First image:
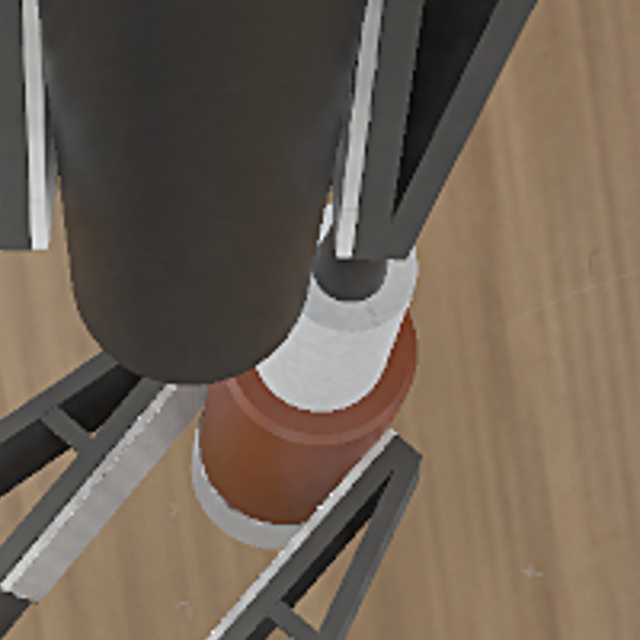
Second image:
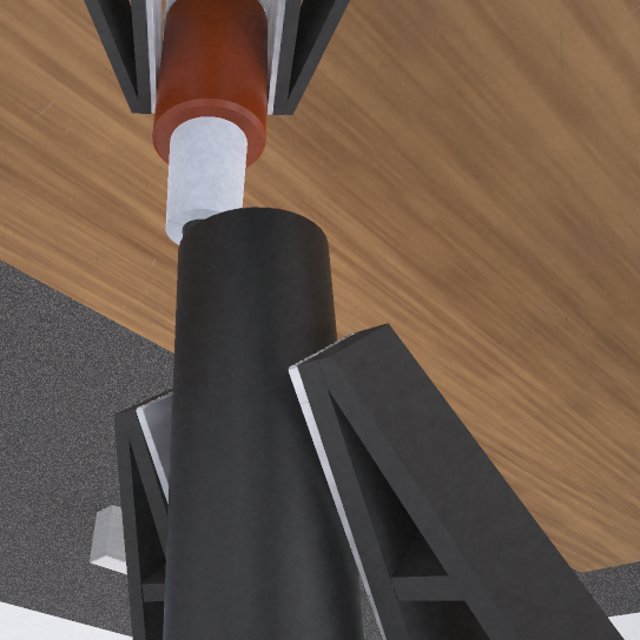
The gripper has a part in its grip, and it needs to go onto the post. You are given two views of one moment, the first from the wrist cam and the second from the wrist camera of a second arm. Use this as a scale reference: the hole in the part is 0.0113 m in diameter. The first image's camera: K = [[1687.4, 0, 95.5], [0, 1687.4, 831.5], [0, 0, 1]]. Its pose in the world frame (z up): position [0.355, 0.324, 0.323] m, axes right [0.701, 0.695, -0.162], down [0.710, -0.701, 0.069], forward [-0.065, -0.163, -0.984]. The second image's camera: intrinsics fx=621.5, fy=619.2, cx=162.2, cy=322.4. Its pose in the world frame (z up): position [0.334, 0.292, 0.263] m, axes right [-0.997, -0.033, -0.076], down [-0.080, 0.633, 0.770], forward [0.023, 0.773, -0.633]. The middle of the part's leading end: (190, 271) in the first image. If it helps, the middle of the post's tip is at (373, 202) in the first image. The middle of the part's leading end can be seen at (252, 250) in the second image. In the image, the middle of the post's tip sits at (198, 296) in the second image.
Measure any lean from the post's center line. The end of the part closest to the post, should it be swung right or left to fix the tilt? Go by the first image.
It should be swung left.

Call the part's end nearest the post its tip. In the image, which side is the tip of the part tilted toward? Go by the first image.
Right

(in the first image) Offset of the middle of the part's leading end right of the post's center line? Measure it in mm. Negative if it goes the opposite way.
-9.8

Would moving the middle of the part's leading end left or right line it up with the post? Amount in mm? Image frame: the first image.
right, 9.8 mm

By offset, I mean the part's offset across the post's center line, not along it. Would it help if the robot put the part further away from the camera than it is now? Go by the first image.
Yes
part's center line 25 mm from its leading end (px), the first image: (199, 39)
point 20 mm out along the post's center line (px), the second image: (187, 466)
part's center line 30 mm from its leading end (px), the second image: (260, 572)
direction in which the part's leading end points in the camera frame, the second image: [0.04, -0.89, 0.46]
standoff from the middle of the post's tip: 0.5 mm
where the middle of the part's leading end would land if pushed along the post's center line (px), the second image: (252, 246)
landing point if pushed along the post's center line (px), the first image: (189, 275)
